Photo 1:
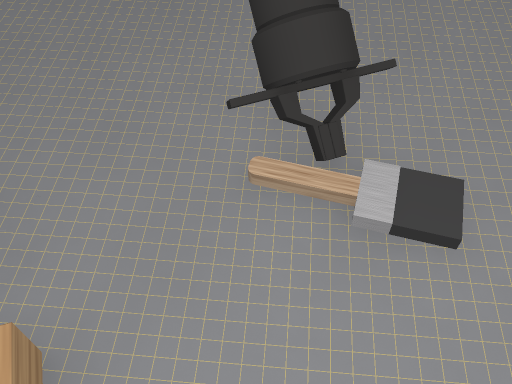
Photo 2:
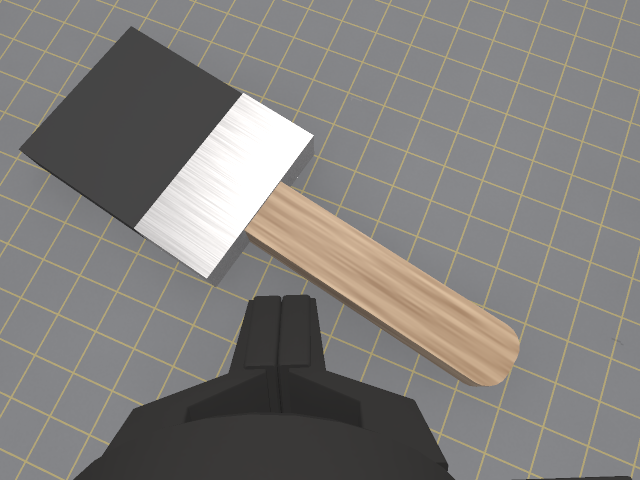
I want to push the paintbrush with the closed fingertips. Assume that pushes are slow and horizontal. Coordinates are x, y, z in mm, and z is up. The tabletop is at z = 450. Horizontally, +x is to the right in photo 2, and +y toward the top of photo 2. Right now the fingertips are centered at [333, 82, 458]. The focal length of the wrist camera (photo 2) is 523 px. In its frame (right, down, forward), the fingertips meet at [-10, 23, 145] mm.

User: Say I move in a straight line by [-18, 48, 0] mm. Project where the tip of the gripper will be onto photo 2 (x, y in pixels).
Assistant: [228, 165]

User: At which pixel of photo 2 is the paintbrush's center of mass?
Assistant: [239, 195]

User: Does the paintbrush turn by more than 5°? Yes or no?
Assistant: No

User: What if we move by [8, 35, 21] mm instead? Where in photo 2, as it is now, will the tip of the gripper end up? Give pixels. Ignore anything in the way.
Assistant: [311, 176]
